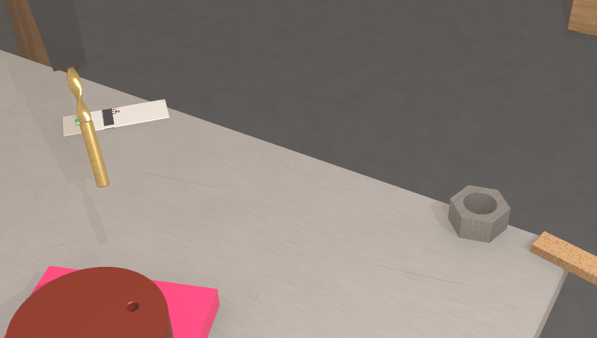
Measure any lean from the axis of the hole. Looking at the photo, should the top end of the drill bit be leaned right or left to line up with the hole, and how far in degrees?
Right, 2°
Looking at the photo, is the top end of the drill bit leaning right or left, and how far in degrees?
Left, 2°
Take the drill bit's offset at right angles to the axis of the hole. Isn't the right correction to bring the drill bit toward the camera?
Yes
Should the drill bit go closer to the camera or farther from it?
Closer
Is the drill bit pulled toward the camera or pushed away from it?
pushed
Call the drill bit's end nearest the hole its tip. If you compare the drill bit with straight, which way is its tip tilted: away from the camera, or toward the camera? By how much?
Toward the camera, 28 degrees
